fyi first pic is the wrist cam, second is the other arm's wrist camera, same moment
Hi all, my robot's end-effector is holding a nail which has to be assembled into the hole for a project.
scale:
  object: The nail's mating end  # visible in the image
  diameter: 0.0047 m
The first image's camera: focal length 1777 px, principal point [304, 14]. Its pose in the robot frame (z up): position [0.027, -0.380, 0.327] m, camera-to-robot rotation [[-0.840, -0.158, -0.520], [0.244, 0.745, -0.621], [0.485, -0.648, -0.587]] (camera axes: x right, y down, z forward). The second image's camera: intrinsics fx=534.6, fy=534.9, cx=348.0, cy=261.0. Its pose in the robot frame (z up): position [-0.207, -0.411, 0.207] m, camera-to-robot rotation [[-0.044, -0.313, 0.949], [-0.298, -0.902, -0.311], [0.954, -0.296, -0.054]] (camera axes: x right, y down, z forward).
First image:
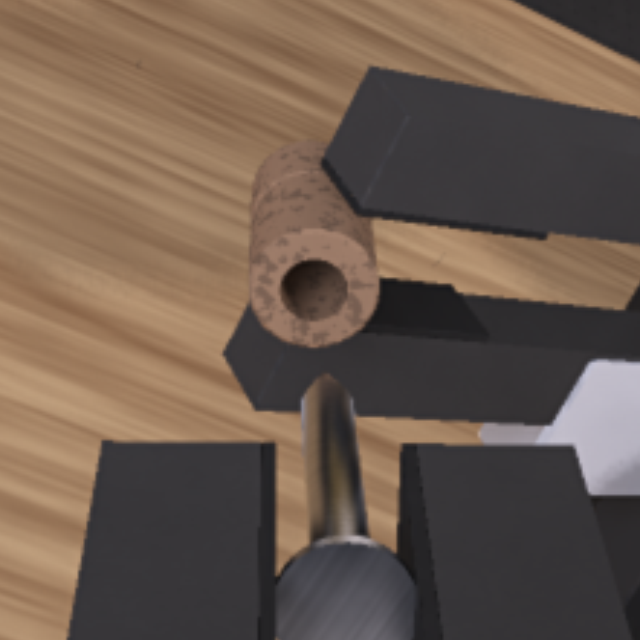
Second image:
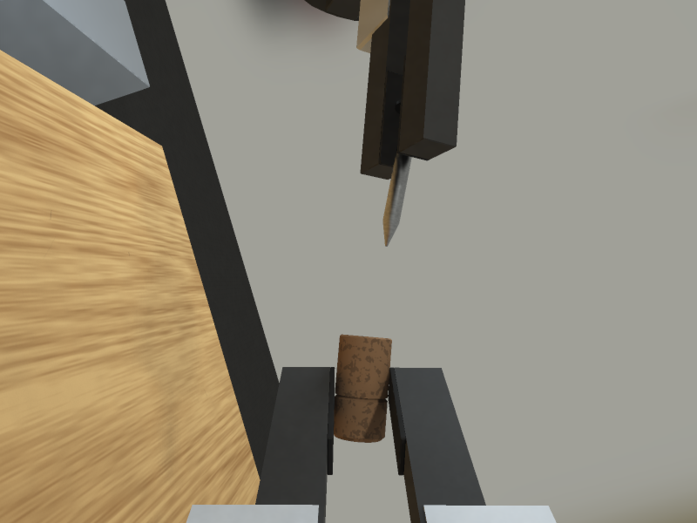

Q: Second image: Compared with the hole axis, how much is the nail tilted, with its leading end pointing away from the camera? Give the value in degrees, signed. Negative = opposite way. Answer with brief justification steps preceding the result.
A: Leading end at [386, 246]
20 mm back along its center line: [399, 178]
If it were straight, that would be at [391, 176]
The difference has a component of 1.0 px further from the camera
At about 1.06 px/mm, that's 1.0 / 1.06 = 0.9 mm
Its rear end leans asin(0.9 / 20) = 3° that way, so its leading end points nearer to the camera
So: -3

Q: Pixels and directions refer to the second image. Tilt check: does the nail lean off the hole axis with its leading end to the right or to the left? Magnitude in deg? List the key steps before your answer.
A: Leading end at [386, 246]
20 mm back along its center line: [399, 178]
If it were straight, that would be at [391, 176]
The difference has a component of 7.9 px to the right
At about 3.56 px/mm, that's 7.9 / 3.56 = 2.2 mm
Its rear end leans asin(2.2 / 20) = 6° that way, so its leading end points to the left
So: 6° left

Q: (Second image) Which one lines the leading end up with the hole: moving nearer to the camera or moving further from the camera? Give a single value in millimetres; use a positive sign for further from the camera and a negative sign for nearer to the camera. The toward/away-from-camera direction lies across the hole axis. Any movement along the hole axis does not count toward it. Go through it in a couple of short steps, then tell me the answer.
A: The second image: leading end at [386, 246], hole at [365, 336]
The first image: leading end at [324, 375], hole at [313, 290]
Let g be the gap along the axis, d the offset away from the second image's camera, and s the offset to the right in the second image
s ≈ 3.6 mm
In the second image it looks 25.0 mm out along the axis: 1.0 g = 25.0
In the first image it looks 0.6 mm across the axis (right is positive): -0.86 d + 0.5 s = 0.6
Solving: g = 25.0 mm, d = 1.4 mm
So: -1.4
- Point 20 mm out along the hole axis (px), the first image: [318, 384]
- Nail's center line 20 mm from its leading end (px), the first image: [332, 471]
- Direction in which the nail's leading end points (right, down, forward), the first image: [-0.02, -0.19, 0.98]
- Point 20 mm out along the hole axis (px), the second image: [371, 262]
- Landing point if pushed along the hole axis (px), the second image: [379, 337]
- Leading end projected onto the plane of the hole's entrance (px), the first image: [318, 257]
